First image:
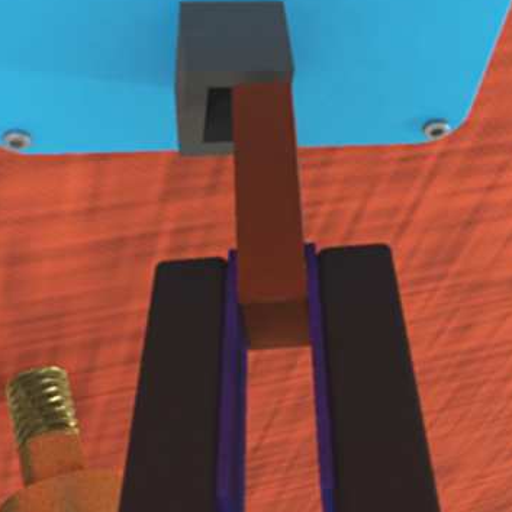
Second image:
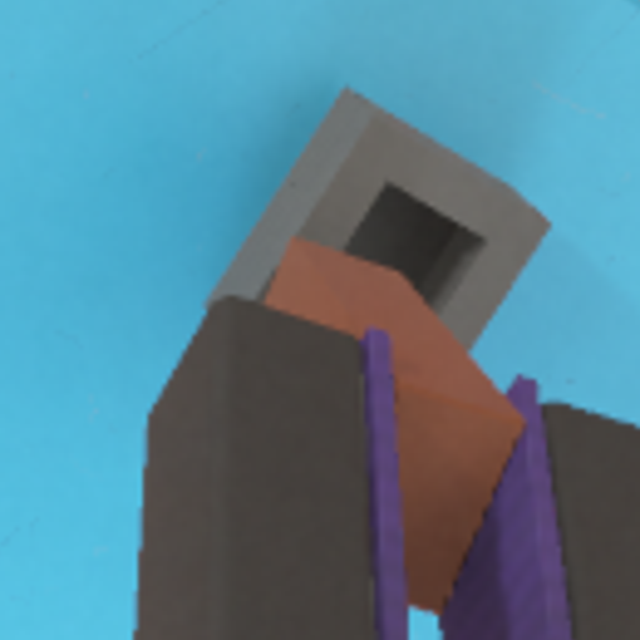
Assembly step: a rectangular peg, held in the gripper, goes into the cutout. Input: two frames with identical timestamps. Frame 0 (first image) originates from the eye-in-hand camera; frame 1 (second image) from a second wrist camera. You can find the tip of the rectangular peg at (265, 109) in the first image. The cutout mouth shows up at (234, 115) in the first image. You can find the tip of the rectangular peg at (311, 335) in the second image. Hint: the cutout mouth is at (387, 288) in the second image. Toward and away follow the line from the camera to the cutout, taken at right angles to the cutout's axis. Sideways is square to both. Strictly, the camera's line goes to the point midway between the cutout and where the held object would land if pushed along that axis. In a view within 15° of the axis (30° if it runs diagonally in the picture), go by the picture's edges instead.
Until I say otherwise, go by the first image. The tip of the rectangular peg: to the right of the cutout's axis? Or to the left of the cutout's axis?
right

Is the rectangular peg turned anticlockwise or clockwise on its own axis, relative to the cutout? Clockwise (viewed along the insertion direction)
anticlockwise

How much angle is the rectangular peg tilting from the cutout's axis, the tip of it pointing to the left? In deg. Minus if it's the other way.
-4

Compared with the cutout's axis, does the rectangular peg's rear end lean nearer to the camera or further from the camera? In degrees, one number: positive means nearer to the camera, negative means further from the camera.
1

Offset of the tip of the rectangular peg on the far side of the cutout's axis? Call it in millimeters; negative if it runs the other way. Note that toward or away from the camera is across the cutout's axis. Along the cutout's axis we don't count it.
-4.4

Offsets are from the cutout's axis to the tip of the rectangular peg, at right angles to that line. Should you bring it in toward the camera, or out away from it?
Out away from it

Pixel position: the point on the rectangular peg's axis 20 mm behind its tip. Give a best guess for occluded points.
(272, 237)

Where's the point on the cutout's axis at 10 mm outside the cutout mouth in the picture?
(241, 174)

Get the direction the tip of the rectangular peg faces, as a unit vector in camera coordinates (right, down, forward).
[-0.03, -0.73, 0.68]

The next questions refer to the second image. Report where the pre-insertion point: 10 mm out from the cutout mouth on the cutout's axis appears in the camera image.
(413, 325)

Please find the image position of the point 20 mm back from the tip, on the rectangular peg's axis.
(374, 432)

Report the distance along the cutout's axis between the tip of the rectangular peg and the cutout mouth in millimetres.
3.0 mm

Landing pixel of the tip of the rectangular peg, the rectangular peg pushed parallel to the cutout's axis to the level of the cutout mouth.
(305, 324)

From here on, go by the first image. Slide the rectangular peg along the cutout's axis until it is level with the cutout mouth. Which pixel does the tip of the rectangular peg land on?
(262, 92)
